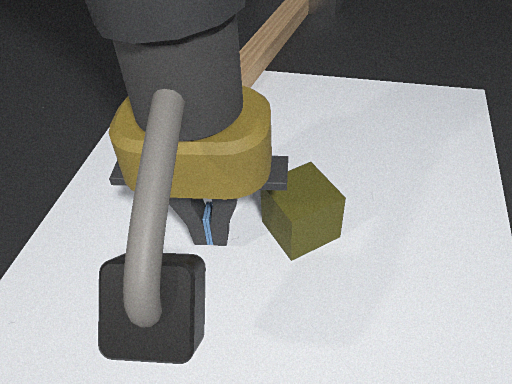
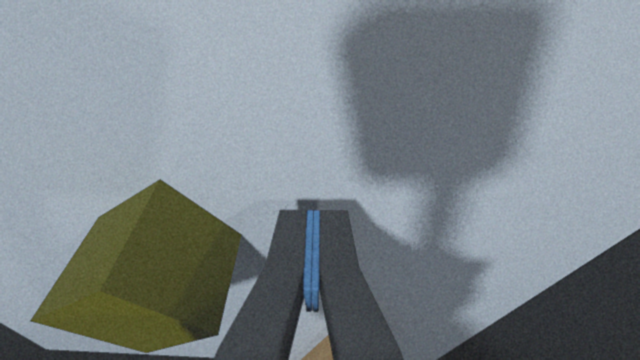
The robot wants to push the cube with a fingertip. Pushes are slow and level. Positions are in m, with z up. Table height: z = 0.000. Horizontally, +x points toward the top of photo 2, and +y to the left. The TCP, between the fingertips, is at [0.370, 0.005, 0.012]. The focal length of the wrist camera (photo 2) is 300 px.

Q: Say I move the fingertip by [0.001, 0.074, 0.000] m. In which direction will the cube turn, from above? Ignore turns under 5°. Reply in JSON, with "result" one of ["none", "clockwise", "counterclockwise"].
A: {"result": "counterclockwise"}

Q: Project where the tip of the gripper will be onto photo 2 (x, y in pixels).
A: [90, 219]

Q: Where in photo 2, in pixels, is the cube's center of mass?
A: [152, 270]

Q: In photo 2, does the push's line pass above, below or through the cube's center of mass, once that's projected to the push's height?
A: Above it
